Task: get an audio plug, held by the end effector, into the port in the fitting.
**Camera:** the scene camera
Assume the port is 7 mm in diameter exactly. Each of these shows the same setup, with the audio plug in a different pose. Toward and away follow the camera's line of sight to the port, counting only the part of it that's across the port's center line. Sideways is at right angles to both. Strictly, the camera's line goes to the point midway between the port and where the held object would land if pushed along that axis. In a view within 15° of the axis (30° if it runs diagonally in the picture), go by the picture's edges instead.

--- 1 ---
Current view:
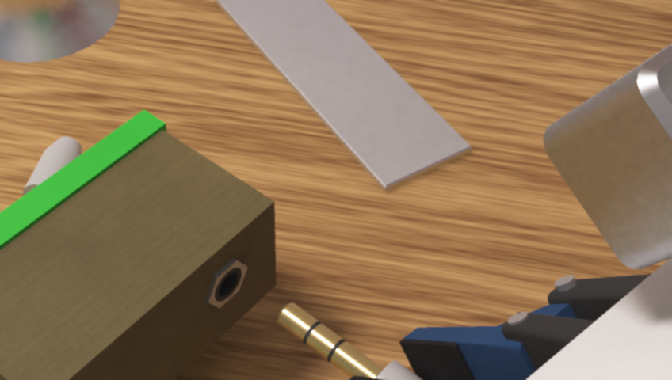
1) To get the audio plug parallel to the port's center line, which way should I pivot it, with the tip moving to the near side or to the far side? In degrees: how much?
far side, 3 deg
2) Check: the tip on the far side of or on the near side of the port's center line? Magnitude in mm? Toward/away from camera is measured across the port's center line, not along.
far side, 1 mm
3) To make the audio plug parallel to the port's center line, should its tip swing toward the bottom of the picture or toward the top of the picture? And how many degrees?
down, 1 deg
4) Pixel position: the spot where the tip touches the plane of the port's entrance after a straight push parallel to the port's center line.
(235, 278)

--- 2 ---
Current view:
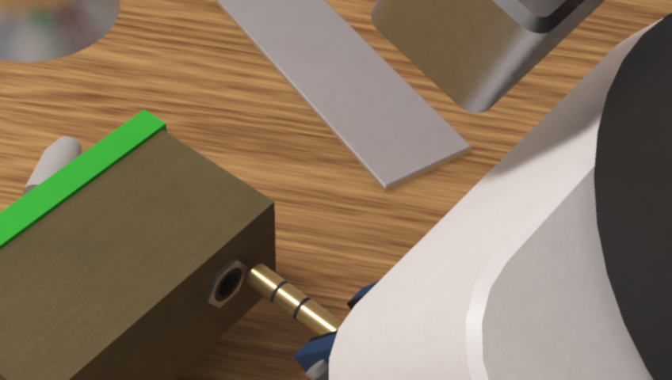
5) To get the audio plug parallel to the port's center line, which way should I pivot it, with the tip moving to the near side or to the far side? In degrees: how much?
far side, 1 deg
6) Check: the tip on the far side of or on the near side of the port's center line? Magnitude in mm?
far side, 5 mm
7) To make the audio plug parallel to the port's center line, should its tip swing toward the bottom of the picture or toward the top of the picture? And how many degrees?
down, 2 deg
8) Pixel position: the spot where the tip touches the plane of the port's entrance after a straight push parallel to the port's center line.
(249, 269)

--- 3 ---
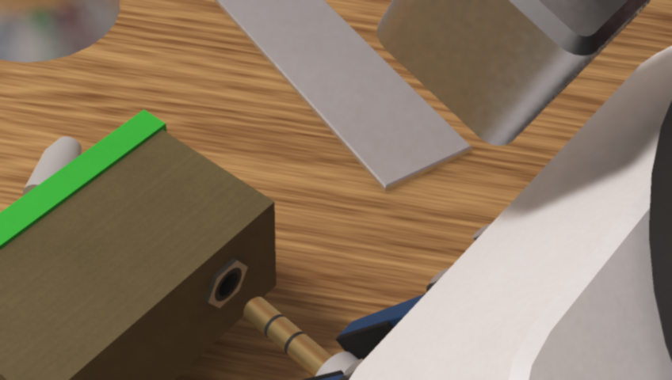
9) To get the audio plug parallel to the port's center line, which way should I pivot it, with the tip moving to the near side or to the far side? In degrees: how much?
near side, 13 deg
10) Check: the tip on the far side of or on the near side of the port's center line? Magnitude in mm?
near side, 4 mm
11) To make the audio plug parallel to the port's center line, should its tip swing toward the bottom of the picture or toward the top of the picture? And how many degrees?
down, 4 deg
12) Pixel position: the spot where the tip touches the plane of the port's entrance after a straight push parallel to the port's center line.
(220, 283)

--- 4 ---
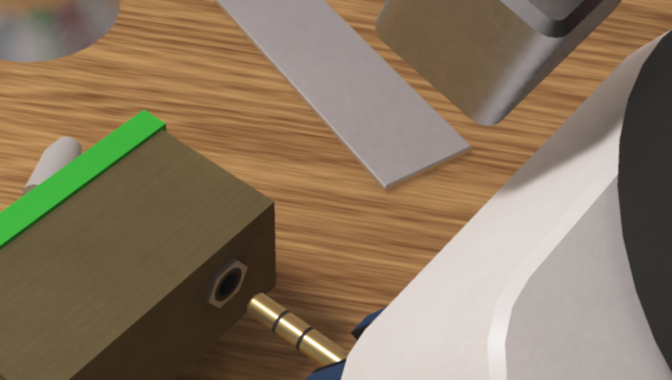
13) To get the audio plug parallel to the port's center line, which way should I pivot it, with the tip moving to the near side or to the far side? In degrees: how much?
0 deg
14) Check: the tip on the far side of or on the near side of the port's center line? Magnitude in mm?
0 mm
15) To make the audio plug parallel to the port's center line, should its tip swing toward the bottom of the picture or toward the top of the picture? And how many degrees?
0 deg
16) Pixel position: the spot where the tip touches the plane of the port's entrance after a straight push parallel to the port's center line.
(228, 284)

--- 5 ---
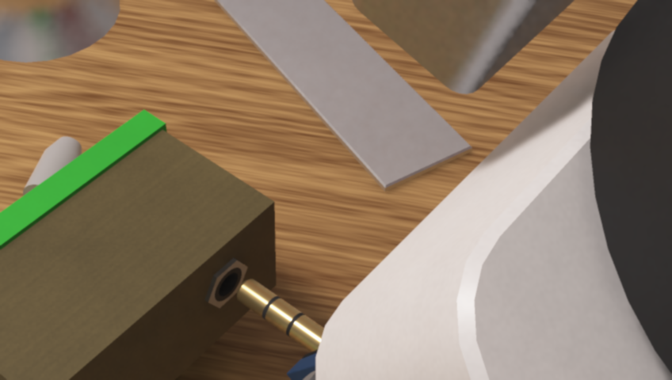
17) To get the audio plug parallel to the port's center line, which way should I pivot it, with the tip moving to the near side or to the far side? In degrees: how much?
0 deg
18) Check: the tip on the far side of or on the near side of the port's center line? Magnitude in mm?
near side, 3 mm
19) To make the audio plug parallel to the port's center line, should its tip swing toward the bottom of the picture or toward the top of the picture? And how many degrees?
0 deg
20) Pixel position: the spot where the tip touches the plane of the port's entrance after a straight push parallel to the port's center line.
(227, 277)

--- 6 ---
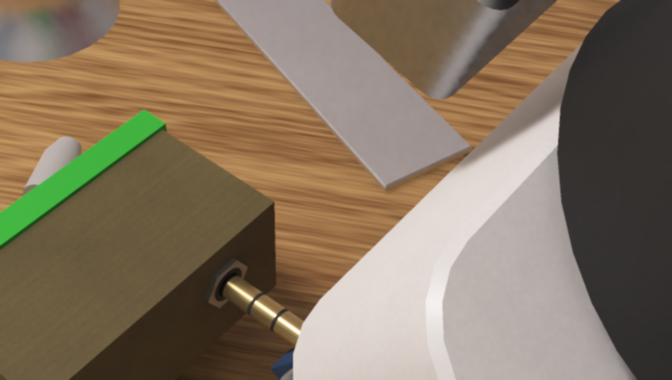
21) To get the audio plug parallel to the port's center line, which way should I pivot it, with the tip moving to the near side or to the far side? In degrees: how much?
0 deg
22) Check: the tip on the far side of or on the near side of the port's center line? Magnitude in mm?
0 mm
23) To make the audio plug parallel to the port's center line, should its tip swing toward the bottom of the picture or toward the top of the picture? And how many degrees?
0 deg
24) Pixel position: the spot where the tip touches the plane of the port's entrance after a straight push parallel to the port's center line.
(228, 284)

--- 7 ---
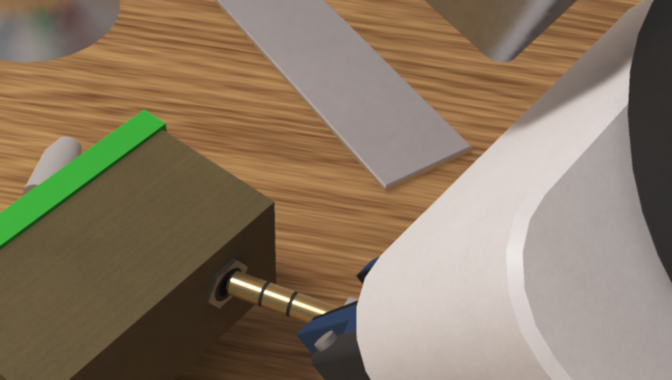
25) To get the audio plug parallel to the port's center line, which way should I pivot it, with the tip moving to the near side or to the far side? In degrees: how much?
far side, 7 deg
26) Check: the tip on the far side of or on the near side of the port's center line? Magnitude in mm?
near side, 1 mm
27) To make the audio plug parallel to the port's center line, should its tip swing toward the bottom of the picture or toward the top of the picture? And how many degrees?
up, 14 deg
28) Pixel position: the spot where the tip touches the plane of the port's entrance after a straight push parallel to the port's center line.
(228, 280)

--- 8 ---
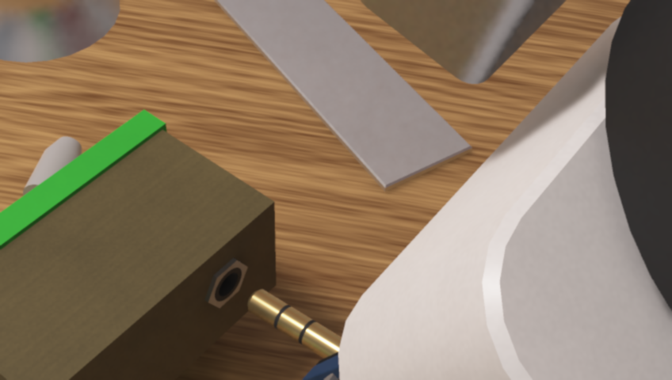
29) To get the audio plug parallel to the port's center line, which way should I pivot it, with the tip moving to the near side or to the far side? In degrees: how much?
near side, 1 deg
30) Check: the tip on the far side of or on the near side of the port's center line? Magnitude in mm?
near side, 1 mm
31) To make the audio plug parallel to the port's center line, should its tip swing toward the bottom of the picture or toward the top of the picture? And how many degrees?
up, 3 deg
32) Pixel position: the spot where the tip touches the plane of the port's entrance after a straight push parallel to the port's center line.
(228, 281)
